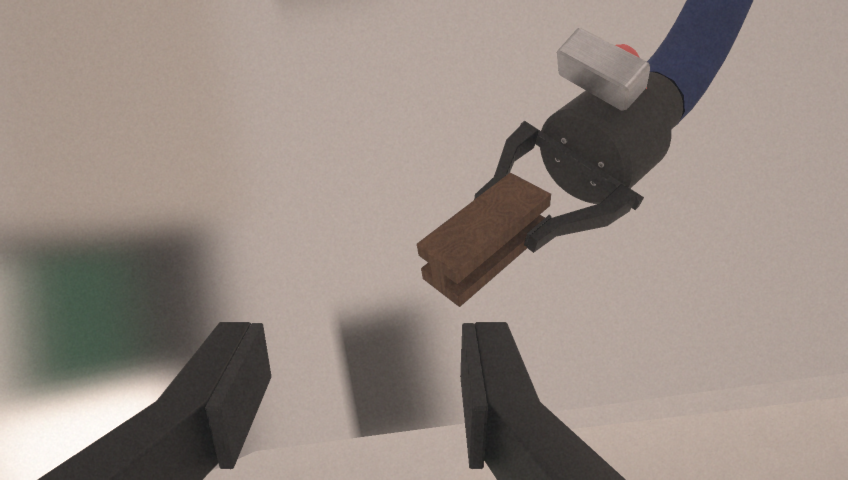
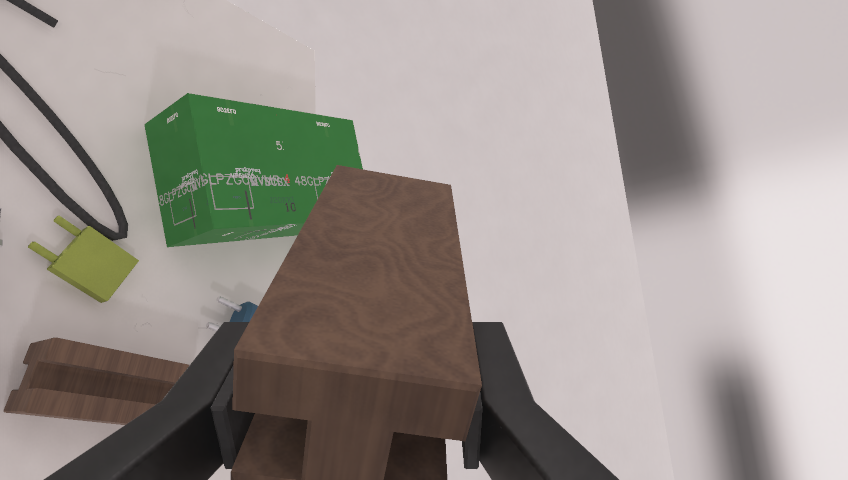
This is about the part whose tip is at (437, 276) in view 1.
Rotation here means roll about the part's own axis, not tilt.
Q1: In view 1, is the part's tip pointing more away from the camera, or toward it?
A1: Toward
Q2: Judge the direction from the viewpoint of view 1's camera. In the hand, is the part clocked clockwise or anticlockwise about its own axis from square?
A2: Anticlockwise
